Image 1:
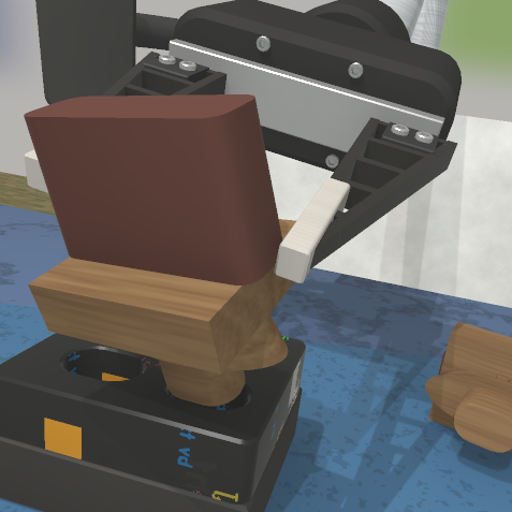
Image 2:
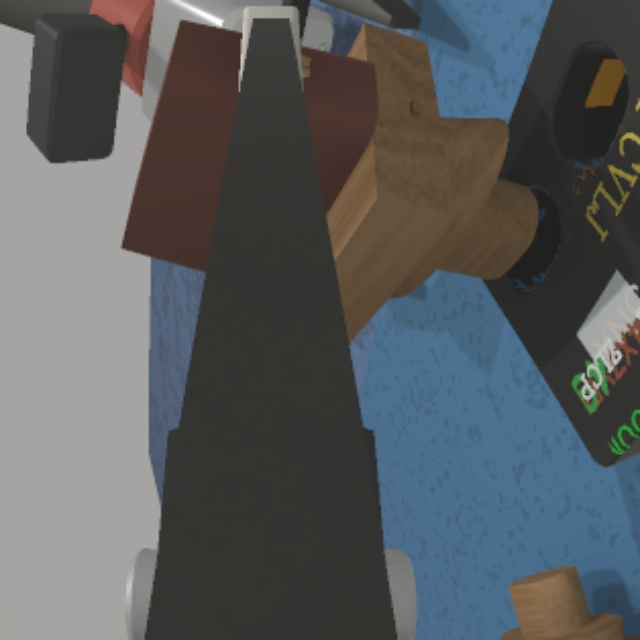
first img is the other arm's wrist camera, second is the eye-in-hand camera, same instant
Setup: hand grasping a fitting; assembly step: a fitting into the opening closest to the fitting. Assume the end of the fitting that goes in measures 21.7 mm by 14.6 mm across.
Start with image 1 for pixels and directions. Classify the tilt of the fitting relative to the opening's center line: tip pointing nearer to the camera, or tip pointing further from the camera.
Further
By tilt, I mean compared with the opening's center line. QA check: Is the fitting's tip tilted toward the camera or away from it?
The tip is tilted 12° away from the camera.
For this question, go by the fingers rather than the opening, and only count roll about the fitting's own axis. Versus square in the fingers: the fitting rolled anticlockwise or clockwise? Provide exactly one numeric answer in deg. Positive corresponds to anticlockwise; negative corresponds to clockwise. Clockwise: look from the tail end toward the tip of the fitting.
-6
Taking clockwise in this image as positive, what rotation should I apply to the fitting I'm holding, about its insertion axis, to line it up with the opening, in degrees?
-11°
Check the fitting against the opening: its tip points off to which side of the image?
Right
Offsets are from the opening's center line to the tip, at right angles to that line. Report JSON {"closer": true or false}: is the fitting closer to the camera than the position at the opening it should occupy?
{"closer": true}
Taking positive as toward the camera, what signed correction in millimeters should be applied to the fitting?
-2.2 mm
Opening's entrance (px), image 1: [208, 388]
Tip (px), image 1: [206, 383]
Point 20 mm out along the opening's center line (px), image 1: [215, 320]
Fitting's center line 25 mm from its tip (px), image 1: [186, 305]
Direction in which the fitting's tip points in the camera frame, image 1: [0.11, 0.84, 0.53]
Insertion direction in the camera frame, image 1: [-0.14, 0.94, 0.31]
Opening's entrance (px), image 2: [526, 240]
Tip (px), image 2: [508, 234]
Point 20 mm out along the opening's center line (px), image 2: [440, 253]
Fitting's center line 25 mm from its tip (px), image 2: [394, 206]
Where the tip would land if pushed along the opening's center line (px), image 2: [520, 232]
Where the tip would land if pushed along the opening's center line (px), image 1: [205, 393]
